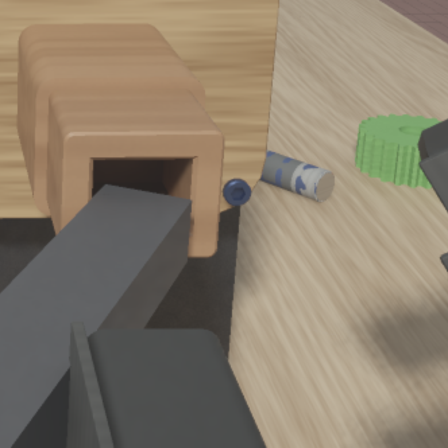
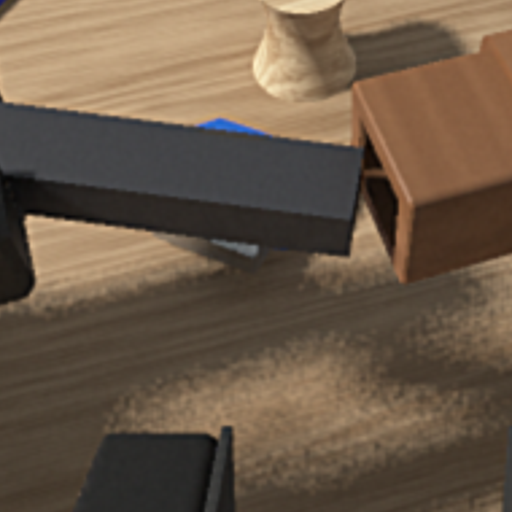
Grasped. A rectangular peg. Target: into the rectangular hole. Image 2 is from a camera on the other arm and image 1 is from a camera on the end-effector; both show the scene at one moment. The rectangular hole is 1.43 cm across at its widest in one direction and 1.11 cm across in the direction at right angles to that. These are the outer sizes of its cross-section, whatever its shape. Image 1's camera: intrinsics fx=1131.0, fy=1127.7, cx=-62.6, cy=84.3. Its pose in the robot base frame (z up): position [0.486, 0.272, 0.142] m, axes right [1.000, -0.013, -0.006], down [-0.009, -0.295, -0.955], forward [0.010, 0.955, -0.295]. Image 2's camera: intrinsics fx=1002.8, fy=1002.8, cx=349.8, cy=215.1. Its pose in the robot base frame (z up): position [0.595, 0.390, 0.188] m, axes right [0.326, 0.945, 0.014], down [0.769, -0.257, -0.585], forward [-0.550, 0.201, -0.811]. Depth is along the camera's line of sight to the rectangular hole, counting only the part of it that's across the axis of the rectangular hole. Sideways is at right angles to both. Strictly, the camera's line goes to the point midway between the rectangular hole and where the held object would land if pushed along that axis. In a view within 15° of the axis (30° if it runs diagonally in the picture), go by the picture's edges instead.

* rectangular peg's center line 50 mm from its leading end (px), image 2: [9, 157]
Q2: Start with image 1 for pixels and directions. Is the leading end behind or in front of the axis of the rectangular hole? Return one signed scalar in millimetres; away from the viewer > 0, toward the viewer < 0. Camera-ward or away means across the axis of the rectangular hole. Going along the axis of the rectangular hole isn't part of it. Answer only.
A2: +2.4
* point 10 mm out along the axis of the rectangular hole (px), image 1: [155, 225]
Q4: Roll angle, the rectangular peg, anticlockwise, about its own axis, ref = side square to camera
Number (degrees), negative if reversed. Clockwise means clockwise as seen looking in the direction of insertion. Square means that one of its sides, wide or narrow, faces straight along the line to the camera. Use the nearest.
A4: +30.8
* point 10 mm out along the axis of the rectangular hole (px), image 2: [308, 203]
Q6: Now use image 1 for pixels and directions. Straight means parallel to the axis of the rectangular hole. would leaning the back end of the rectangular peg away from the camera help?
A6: yes
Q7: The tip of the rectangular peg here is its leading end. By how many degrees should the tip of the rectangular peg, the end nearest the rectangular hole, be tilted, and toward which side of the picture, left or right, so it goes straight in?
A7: 23.7° to the left
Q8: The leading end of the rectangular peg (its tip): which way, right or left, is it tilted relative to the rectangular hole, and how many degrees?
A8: Right, 23.7°
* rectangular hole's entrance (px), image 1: [142, 197]
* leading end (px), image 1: [146, 222]
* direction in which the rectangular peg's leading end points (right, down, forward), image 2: [0.99, 0.13, -0.06]
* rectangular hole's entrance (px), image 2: [377, 185]
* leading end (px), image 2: [356, 202]
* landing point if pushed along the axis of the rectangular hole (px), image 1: [142, 213]
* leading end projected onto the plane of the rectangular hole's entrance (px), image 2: [376, 197]
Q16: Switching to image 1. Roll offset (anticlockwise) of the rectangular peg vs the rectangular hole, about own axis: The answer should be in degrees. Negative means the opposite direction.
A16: -0.8
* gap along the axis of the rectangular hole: 3.0 mm
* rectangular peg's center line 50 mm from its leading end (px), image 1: [9, 394]
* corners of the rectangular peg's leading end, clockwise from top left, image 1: [105, 184], [192, 199], [187, 261], [102, 244]
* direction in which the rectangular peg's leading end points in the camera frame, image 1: [0.44, -0.25, 0.86]
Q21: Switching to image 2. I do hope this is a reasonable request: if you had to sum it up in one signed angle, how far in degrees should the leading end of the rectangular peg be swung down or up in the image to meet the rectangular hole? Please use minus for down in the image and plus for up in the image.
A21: +22.3°
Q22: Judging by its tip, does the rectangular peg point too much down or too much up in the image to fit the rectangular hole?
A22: down
